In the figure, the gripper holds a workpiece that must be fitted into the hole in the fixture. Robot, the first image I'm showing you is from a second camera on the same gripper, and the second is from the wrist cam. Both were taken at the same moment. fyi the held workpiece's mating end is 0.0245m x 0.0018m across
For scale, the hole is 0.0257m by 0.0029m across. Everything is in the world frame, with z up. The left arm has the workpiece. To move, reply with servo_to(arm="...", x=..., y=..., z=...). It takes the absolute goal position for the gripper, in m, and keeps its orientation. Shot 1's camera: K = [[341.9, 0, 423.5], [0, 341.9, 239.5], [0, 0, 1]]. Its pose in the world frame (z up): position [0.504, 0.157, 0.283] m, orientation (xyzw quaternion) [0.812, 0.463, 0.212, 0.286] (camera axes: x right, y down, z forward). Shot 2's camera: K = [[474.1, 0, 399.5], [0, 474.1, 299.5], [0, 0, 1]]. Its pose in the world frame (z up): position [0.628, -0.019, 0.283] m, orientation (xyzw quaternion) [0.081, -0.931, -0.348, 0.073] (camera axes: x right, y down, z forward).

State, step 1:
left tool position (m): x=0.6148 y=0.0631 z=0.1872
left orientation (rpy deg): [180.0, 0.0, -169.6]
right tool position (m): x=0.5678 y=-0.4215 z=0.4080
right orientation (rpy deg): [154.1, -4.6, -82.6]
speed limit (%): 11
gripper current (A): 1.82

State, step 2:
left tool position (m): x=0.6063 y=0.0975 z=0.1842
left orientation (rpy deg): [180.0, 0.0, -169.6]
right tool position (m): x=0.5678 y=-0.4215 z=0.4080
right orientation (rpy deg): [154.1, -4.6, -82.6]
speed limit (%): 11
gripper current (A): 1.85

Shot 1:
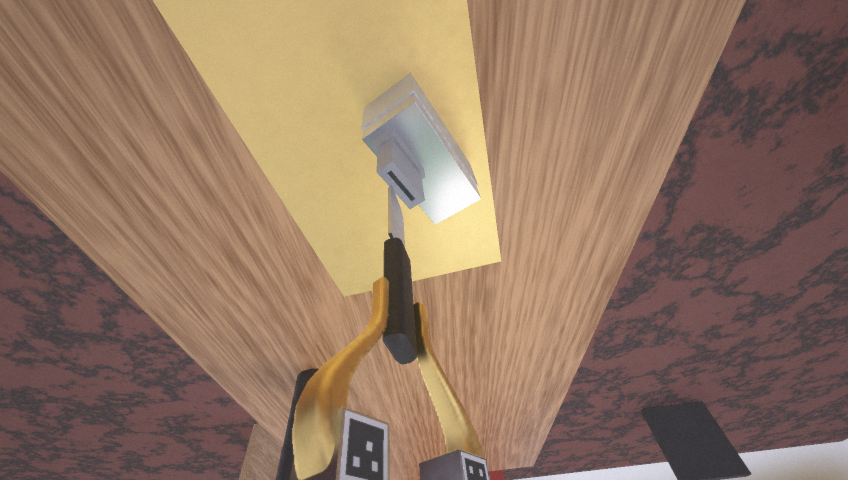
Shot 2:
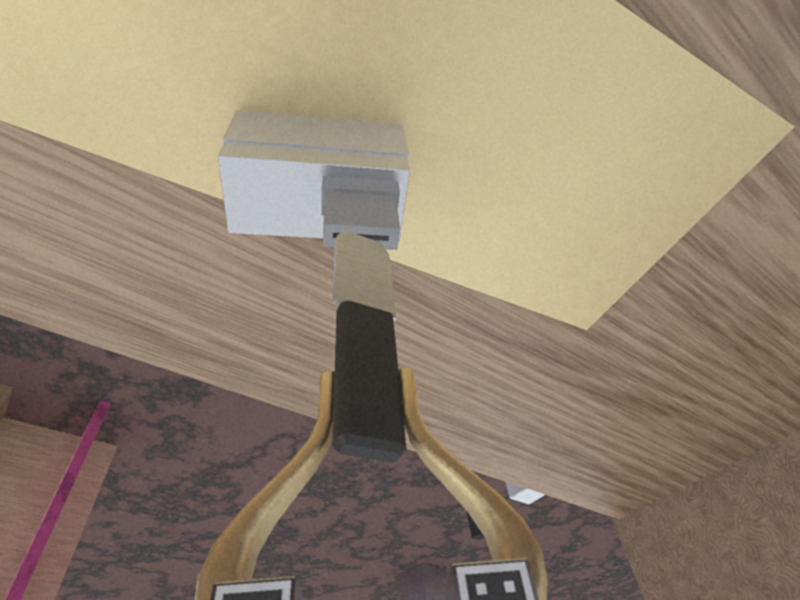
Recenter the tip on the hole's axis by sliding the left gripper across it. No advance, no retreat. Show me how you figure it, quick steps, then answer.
Now at x=0.6063 y=0.0975 z=0.1842
Move by x=-0.0004 y=0.0047 z=0.0000
x: 0.6063 - 0.0004 = 0.6059
y: 0.0975 + 0.0047 = 0.1022
z: 0.1842 + 0.0000 = 0.1842
So: servo_to(arm="left", x=0.6059, y=0.1022, z=0.1842)
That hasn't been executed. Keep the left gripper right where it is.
servo_to(arm="left", x=0.6063, y=0.0975, z=0.1842)
